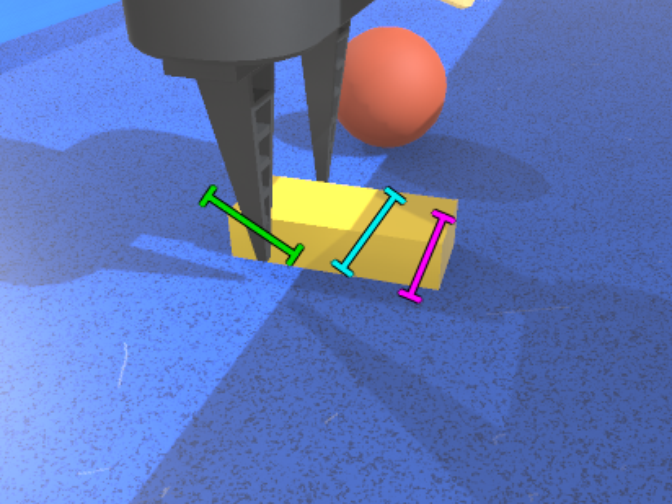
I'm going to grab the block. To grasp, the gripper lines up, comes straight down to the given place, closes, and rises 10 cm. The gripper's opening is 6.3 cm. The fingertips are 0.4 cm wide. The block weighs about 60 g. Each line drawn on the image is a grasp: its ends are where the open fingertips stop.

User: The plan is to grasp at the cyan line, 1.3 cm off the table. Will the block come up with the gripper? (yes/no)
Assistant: yes
